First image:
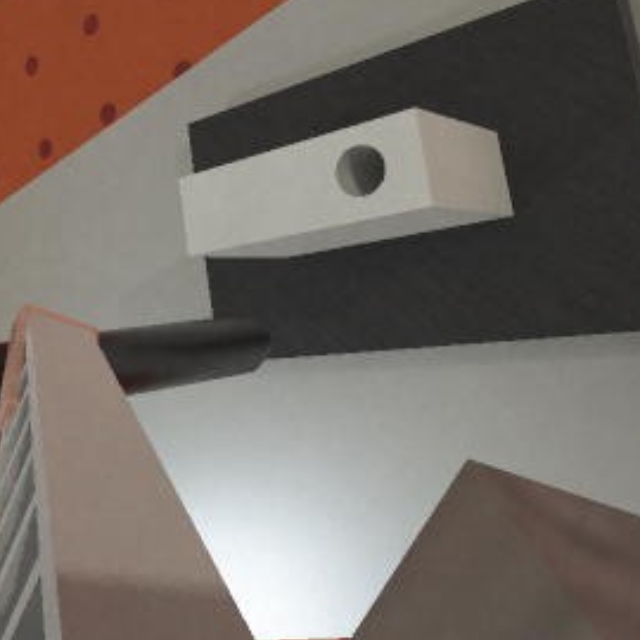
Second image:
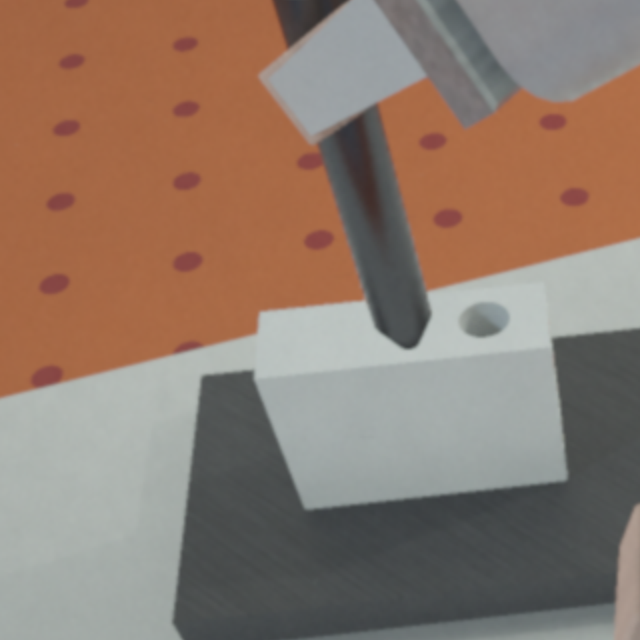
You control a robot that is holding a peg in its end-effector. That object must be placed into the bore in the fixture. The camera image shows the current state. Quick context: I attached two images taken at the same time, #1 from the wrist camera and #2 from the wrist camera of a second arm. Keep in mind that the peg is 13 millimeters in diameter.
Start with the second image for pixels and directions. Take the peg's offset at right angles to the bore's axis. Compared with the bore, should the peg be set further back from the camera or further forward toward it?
Further back

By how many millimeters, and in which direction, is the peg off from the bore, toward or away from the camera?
38.4 mm toward the camera

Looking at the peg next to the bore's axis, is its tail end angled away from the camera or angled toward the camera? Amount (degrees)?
toward, 1.4°

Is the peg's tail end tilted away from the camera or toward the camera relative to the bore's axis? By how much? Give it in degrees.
toward, 1.4°

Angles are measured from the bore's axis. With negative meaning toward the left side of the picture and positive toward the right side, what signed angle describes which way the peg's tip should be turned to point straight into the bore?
-1.5°

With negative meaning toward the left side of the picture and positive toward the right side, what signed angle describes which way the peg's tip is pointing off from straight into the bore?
+1.5°
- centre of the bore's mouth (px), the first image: [360, 170]
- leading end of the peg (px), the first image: [262, 341]
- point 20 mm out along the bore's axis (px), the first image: [318, 163]
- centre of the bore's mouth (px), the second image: [484, 319]
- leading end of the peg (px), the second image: [409, 341]
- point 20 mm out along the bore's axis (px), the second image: [473, 259]
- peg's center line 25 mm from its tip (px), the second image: [384, 255]
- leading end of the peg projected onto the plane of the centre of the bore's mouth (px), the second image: [433, 440]
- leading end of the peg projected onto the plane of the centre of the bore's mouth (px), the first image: [335, 333]

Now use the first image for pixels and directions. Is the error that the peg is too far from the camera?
Yes
